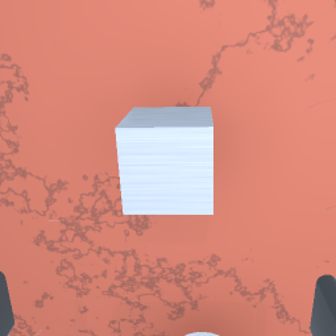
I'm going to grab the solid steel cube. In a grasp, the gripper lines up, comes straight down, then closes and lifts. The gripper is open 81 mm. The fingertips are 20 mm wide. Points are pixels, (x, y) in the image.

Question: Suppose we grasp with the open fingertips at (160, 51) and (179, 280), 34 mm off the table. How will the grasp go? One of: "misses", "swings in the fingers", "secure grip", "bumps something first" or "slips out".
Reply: misses
